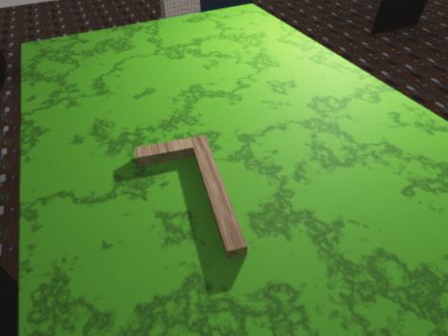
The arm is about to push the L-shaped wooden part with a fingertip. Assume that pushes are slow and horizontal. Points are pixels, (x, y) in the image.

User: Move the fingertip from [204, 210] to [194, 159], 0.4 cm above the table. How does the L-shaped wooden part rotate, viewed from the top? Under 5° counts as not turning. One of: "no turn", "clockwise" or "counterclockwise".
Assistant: no turn
